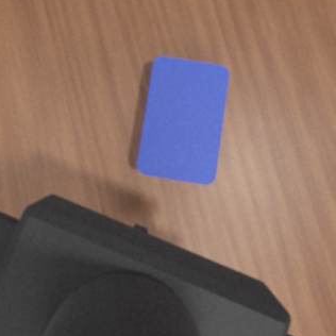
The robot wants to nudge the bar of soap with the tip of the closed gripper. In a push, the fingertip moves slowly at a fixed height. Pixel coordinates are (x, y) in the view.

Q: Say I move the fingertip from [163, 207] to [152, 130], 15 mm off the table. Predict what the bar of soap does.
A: It slides, and turns clockwise by about 25° (seen from above).
